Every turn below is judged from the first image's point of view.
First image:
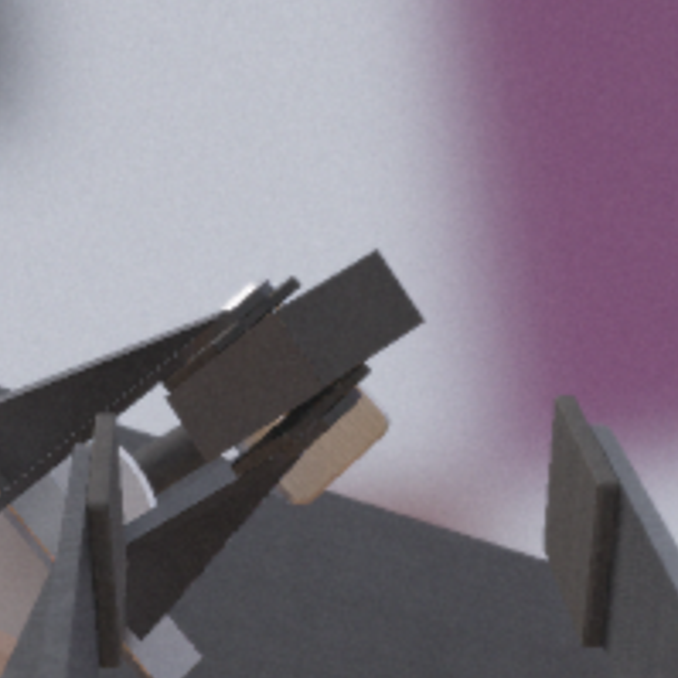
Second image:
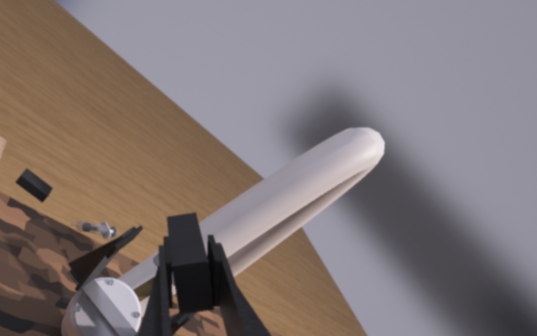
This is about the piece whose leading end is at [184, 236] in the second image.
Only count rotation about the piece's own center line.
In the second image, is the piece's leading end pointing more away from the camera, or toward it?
Away
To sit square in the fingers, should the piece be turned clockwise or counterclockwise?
Counterclockwise
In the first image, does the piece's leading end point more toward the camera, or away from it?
Toward
